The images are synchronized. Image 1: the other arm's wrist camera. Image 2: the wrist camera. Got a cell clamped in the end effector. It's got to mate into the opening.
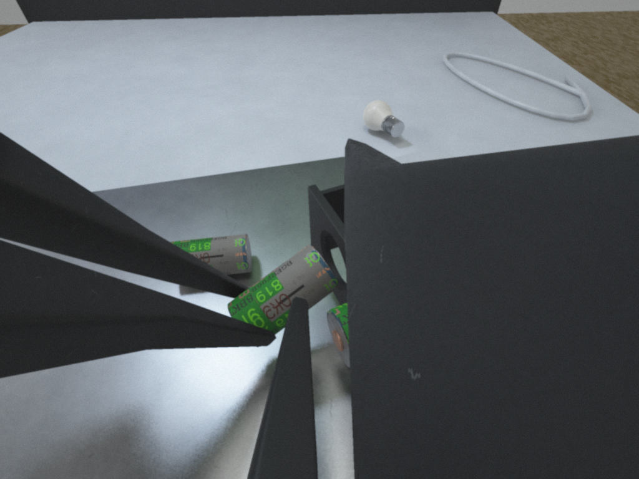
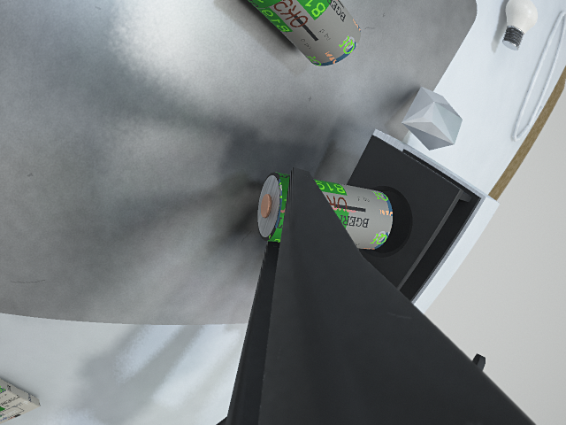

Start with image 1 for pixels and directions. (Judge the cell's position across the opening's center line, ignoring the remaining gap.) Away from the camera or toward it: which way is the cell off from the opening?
away
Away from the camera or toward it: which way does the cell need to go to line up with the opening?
toward
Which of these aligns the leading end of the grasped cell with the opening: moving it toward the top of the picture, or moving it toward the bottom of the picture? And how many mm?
1 mm up
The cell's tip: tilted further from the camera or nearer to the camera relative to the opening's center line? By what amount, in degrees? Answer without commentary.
11 degrees nearer
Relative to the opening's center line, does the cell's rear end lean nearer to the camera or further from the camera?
Further
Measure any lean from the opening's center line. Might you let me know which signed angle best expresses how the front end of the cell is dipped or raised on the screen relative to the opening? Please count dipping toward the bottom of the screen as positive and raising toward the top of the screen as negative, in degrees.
-17°
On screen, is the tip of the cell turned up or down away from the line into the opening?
up
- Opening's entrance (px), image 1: [333, 260]
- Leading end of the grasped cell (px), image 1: [325, 264]
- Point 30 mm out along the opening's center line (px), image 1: [276, 280]
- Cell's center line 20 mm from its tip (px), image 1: [292, 288]
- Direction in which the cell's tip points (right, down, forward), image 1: [0.80, -0.59, 0.10]
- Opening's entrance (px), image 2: [380, 221]
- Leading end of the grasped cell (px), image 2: [374, 220]
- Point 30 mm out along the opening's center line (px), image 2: [340, 219]
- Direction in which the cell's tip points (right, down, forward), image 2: [0.92, 0.12, 0.37]
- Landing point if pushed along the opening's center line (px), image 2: [379, 220]
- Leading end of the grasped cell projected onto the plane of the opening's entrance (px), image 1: [333, 261]
